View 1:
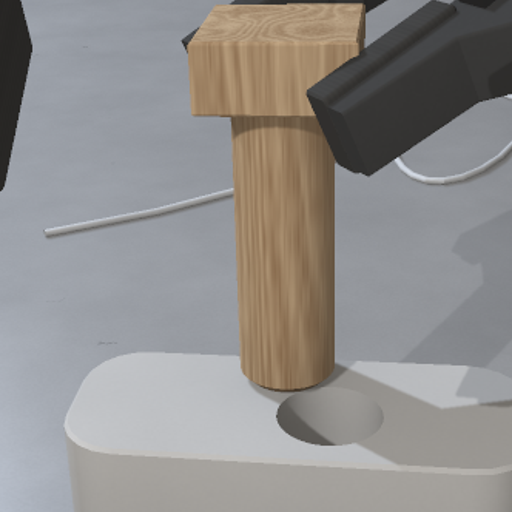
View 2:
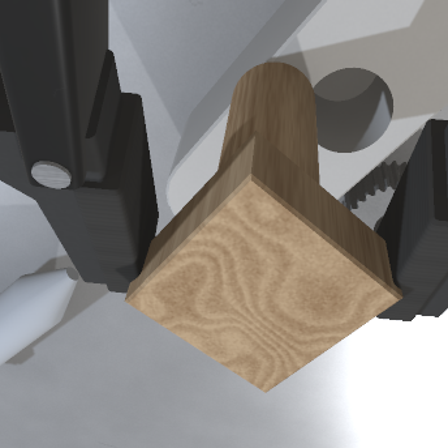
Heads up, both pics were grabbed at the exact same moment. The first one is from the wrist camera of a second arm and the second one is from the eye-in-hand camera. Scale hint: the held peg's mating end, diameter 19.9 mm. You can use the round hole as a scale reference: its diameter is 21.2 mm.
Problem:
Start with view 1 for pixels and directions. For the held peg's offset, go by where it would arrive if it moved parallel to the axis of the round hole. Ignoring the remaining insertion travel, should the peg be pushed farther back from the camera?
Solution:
No.
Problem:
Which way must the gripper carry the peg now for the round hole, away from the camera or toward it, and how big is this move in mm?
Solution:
Toward the camera, 16.2 mm.
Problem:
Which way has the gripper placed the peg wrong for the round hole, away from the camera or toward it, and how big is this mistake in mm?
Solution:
Away from the camera, 16.2 mm.
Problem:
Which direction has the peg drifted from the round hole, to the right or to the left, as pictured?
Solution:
It has drifted to the left.
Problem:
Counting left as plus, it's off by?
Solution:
8.5 mm
